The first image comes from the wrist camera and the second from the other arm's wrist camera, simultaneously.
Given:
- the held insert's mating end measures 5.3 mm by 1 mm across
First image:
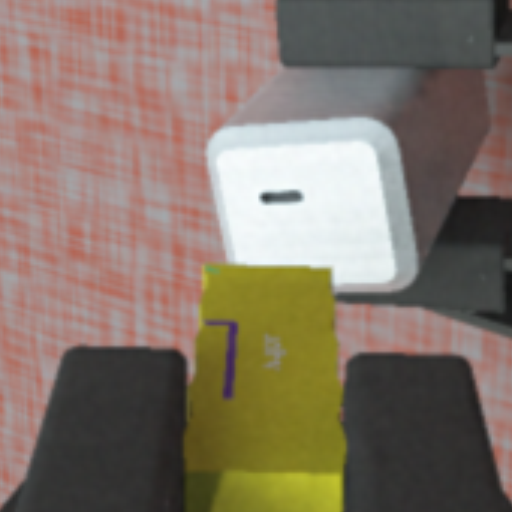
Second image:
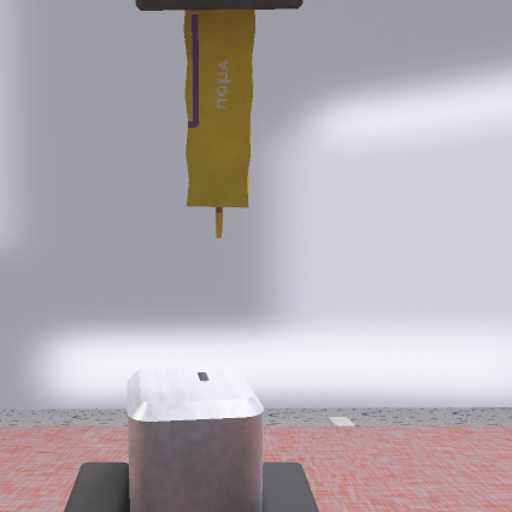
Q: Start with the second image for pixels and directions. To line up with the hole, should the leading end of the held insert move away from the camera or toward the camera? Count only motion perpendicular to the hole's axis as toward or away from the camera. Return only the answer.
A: Away
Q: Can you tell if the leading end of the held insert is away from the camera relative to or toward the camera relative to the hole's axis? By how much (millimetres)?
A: Toward, 7.8 mm
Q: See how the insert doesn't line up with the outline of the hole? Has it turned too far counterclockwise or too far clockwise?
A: clockwise
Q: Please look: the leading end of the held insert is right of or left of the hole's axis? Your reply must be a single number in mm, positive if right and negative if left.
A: 2.9
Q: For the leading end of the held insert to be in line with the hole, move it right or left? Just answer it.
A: Left
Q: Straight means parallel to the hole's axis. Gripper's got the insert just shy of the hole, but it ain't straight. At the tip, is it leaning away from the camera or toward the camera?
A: Away
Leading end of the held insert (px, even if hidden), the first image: (268, 277)
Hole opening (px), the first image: (281, 197)
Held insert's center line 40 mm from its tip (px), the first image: (263, 495)
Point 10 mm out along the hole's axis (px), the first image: (255, 228)
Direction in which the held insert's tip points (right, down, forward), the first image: [0.01, -0.24, 0.97]
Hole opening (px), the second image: (203, 376)
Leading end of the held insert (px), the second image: (219, 232)
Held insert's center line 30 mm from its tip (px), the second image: (221, 36)
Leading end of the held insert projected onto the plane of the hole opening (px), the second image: (218, 389)
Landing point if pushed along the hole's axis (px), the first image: (338, 181)
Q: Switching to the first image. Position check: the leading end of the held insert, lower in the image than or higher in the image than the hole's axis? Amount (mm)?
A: Higher, 3.3 mm
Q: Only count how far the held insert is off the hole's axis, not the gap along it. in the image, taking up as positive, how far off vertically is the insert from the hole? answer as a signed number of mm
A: +3.3 mm
